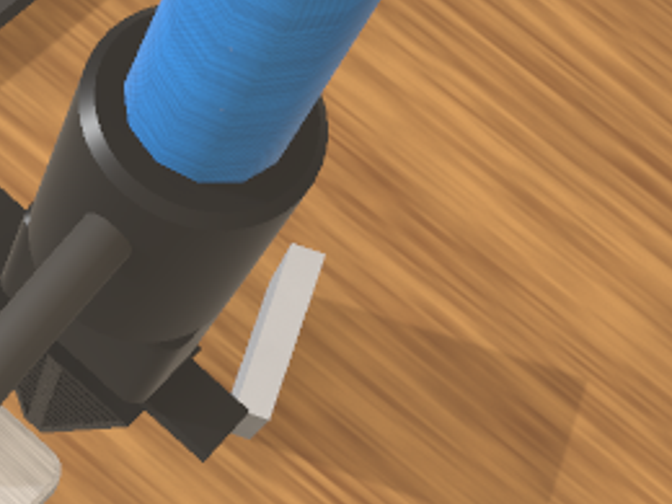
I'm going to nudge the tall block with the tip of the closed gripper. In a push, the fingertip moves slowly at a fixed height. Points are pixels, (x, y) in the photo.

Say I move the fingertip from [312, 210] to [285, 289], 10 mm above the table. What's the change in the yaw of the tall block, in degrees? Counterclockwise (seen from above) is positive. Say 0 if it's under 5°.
0
